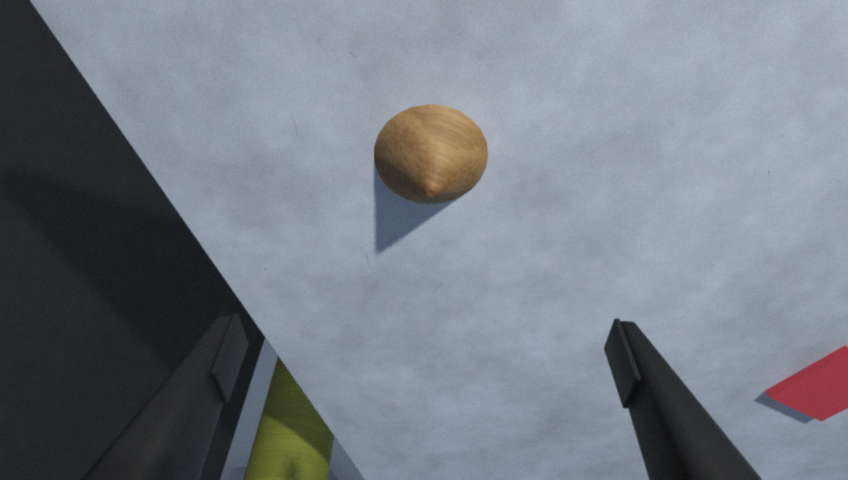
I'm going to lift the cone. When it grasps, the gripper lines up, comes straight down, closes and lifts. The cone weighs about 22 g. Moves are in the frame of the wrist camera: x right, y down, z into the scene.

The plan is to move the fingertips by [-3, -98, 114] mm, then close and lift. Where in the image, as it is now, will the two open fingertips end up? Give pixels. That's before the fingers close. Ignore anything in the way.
[319, 87] and [517, 89]

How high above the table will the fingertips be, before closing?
7 mm

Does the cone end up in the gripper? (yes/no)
no

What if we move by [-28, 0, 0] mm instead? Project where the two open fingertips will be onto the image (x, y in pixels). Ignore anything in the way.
[137, 328] and [501, 333]

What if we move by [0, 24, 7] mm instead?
[252, 412] and [599, 416]

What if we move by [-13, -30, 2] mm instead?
[197, 215] and [556, 218]

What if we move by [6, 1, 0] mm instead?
[267, 331] and [632, 335]
